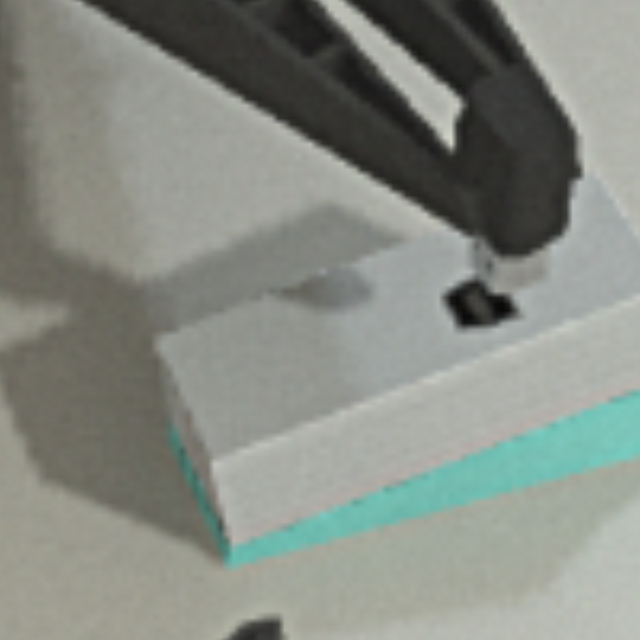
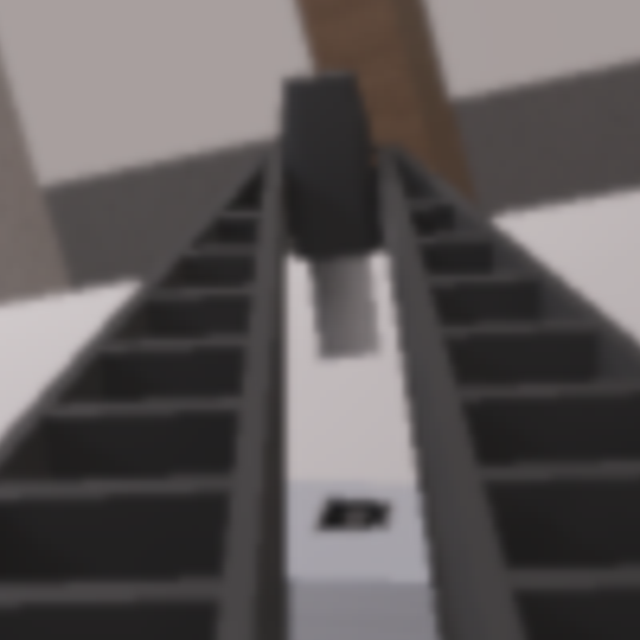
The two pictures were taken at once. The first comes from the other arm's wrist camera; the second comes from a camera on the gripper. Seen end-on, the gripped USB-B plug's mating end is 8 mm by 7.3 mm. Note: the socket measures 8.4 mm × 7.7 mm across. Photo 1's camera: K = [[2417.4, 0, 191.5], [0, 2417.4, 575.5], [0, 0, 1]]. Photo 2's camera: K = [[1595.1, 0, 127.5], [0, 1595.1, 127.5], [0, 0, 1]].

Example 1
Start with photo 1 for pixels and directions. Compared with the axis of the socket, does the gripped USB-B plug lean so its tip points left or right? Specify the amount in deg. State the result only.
5° left
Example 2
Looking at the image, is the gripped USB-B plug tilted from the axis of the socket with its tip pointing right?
No
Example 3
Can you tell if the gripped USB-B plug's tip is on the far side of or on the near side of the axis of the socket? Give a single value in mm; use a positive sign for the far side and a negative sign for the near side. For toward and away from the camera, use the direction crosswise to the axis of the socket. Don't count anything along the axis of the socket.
-8.5
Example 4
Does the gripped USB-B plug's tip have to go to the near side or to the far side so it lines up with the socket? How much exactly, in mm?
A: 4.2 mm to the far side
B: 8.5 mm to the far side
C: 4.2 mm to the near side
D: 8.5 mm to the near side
B
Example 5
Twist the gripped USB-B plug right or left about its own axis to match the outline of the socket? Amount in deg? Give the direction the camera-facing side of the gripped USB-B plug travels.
Can't tell exactly from this view: probably between 22° left and 12° right. I'd look again from closer, or from another side.
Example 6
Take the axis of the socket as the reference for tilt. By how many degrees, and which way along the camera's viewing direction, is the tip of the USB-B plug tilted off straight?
6° away from the camera
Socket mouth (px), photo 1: [479, 303]
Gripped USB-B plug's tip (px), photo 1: [505, 269]
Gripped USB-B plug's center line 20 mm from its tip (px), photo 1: [512, 173]
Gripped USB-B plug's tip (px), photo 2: [349, 351]
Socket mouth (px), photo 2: [354, 514]
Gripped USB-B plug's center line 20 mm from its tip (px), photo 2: [330, 183]
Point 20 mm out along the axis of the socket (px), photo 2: [341, 349]
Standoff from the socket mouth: 16.2 mm
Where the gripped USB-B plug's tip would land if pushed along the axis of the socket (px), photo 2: [359, 479]
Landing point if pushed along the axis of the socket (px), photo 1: [511, 348]
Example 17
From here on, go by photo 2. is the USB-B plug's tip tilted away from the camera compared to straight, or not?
no
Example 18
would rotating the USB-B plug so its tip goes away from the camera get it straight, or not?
yes
